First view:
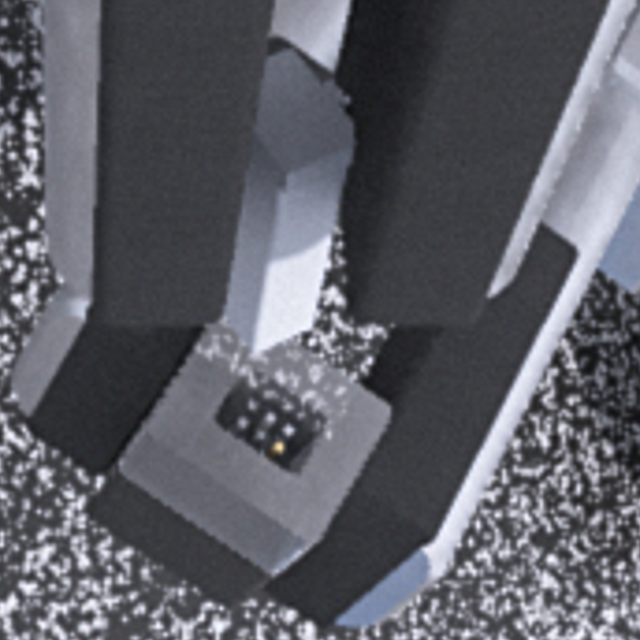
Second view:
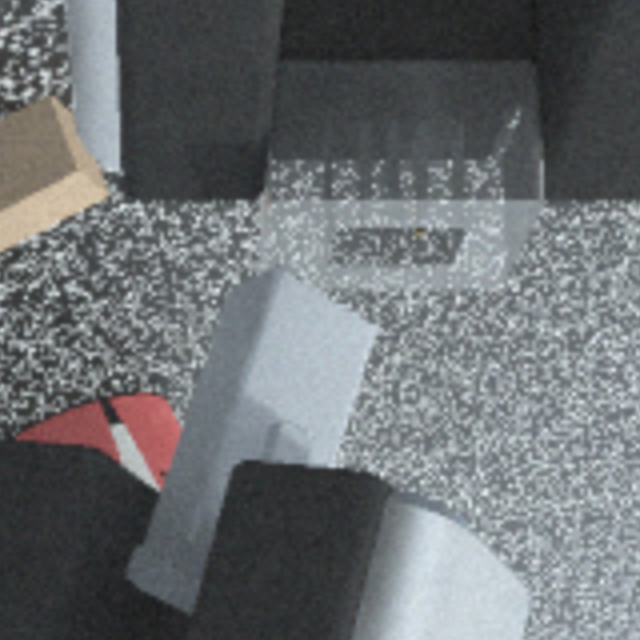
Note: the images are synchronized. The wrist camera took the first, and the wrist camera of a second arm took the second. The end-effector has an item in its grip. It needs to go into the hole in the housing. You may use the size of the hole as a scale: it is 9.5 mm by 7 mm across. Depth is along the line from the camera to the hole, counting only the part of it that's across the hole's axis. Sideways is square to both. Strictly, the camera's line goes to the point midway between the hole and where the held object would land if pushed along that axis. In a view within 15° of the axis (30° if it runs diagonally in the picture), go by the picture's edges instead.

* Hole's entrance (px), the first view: (271, 420)
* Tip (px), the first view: (256, 305)
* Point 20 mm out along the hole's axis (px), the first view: (358, 325)
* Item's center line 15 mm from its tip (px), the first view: (277, 182)
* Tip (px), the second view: (303, 305)
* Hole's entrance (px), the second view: (394, 247)
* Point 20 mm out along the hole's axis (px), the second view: (400, 516)
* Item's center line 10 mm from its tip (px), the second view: (261, 434)
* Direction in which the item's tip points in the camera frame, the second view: [0.30, -0.92, 0.24]
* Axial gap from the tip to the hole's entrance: 6.3 mm
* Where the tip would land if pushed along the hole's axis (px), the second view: (302, 219)
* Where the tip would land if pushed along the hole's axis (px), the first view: (233, 336)

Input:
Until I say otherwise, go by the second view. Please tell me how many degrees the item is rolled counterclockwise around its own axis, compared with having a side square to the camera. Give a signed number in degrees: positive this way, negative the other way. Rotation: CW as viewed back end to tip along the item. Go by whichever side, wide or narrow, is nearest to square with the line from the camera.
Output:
-29

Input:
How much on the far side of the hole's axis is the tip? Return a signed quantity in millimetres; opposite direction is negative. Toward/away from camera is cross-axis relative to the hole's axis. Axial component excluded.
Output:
-5.6

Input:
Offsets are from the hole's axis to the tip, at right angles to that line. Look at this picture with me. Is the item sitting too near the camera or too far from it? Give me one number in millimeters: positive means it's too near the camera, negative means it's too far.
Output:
+5.6 mm

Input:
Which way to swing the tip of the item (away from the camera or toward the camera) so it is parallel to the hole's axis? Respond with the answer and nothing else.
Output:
Toward

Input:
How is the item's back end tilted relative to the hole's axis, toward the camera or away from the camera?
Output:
Toward

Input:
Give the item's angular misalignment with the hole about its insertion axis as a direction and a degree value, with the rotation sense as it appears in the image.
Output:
clockwise 32 deg

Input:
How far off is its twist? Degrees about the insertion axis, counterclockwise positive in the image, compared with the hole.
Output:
-32

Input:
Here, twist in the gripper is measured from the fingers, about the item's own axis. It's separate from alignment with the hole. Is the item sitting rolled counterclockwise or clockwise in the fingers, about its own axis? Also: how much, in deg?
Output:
29° counterclockwise

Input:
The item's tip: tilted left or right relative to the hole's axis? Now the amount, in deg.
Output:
17° right

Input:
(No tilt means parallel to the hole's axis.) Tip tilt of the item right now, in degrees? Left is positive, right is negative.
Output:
-17°
